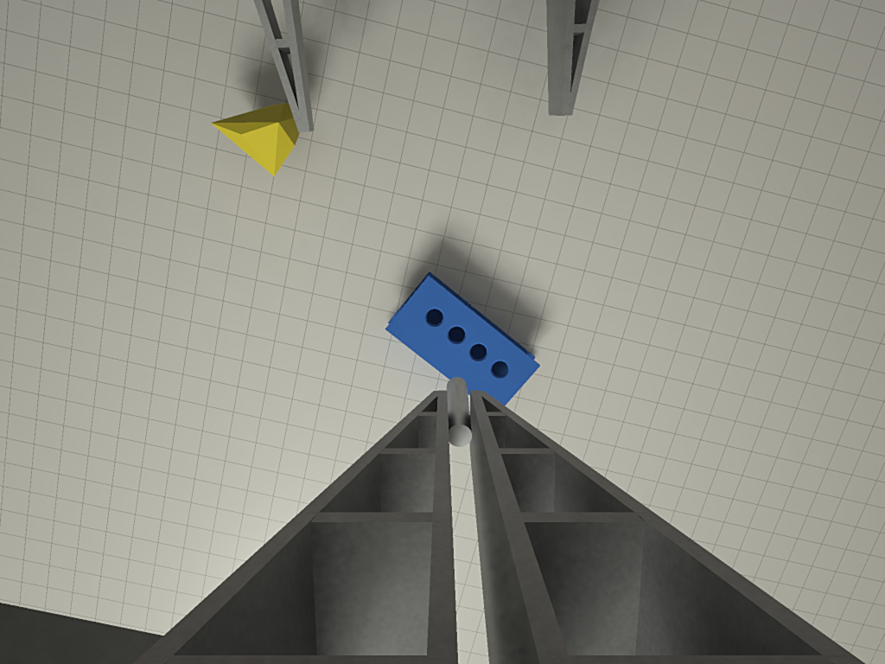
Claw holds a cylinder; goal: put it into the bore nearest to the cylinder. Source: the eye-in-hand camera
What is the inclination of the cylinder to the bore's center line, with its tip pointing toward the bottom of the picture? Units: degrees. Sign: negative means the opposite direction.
-4
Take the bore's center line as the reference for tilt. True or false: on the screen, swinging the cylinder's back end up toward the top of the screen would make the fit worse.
False
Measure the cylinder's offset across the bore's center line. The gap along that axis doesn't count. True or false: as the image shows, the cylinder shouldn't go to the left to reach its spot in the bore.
True
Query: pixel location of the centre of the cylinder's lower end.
[456, 386]
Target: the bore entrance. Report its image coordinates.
[456, 334]
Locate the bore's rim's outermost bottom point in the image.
[456, 343]
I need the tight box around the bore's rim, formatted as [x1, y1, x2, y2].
[448, 326, 465, 343]
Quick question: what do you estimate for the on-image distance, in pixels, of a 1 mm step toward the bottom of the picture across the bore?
2.3
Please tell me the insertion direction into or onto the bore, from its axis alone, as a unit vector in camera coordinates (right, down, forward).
[0.00, -0.22, 0.97]
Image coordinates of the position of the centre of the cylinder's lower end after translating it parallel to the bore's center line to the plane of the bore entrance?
[452, 334]
